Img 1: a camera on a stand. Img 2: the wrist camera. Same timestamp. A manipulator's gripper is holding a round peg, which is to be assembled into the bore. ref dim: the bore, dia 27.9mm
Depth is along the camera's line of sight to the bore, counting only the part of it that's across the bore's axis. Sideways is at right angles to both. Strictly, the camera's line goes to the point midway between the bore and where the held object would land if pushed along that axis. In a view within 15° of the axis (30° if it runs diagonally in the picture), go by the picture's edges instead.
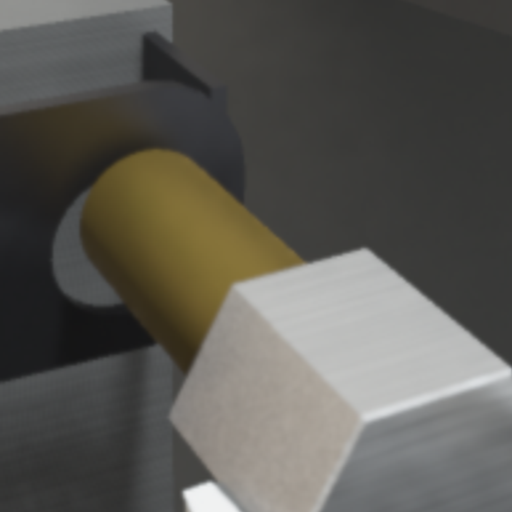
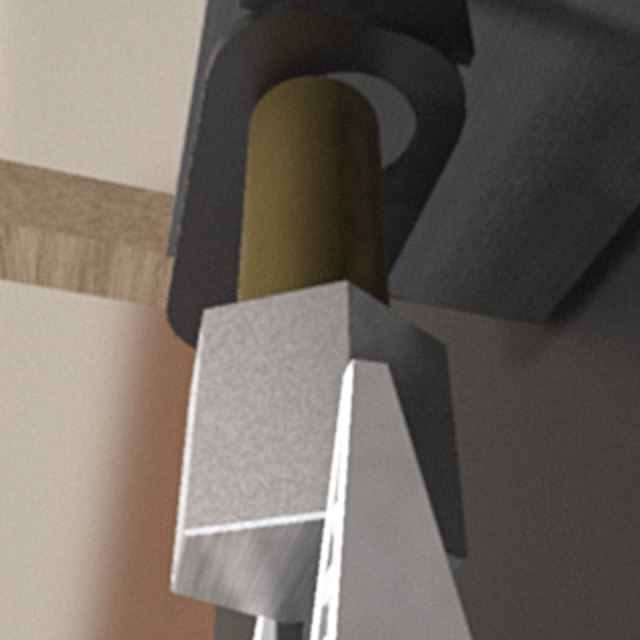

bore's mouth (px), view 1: (127, 244)
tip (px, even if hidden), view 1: (142, 212)
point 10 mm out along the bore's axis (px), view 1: (149, 269)
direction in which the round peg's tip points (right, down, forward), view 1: [-0.40, -0.40, 0.83]
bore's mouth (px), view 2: (345, 136)
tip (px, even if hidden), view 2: (314, 128)
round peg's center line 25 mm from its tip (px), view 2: (314, 222)
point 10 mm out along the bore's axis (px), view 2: (346, 171)
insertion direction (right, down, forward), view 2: [0.00, -0.85, 0.52]
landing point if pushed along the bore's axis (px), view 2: (314, 119)
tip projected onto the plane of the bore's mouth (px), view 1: (136, 207)
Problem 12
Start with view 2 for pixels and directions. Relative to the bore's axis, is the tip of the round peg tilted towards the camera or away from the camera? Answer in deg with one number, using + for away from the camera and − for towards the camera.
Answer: 0.0
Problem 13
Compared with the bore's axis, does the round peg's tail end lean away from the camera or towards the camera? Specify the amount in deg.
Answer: 0.0 deg
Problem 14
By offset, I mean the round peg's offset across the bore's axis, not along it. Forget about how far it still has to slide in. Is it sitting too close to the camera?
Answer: Yes
